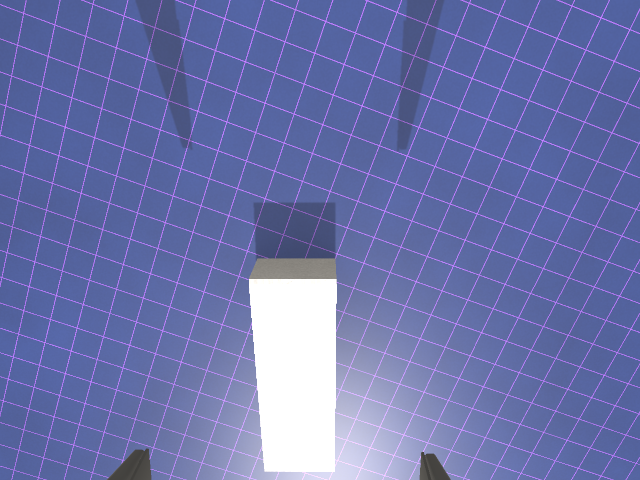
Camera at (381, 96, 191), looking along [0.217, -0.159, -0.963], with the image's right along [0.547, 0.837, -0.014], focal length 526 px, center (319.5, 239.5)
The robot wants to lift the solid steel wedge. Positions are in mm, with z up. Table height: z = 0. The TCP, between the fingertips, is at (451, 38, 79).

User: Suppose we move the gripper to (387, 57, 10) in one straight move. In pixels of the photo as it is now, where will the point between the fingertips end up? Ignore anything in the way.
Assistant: (240, 174)

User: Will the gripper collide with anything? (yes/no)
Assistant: no

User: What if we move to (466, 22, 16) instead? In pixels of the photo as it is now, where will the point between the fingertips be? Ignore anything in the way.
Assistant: (284, 401)

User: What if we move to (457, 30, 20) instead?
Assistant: (288, 377)

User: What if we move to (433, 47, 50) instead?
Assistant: (283, 340)
